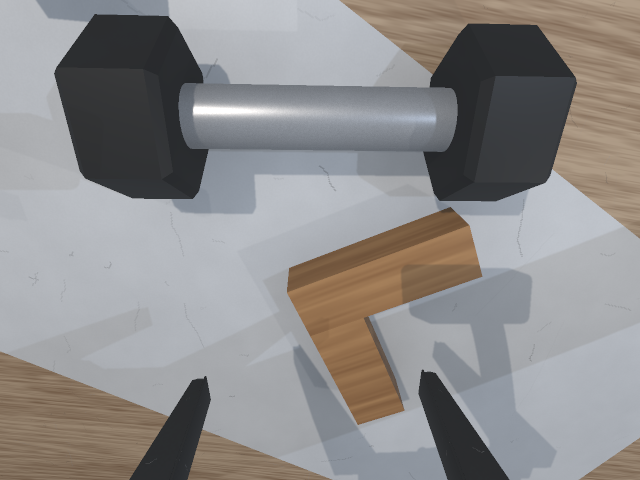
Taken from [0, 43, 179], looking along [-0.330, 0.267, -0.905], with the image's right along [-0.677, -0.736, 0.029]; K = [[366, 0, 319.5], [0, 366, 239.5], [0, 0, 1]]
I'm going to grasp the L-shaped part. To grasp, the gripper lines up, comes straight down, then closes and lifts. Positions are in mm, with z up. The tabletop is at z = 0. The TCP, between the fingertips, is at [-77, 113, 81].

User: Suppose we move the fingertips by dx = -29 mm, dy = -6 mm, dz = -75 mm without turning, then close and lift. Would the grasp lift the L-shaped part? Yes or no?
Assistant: Yes

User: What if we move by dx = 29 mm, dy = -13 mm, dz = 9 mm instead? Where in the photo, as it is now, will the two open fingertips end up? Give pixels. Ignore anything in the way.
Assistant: [153, 337] and [404, 331]

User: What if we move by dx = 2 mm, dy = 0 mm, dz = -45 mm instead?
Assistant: [229, 309] and [391, 305]

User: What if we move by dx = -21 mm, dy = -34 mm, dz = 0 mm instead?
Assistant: [318, 369] and [531, 363]

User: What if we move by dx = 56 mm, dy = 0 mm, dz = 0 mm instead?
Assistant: [66, 291] and [314, 285]

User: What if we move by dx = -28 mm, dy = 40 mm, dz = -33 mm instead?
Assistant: [215, 407] and [368, 402]

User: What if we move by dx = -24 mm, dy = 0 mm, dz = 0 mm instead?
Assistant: [258, 421] and [456, 415]

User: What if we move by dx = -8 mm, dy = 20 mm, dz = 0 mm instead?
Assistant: [191, 426] and [390, 420]

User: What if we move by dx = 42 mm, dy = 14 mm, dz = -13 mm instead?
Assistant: [102, 319] and [312, 313]
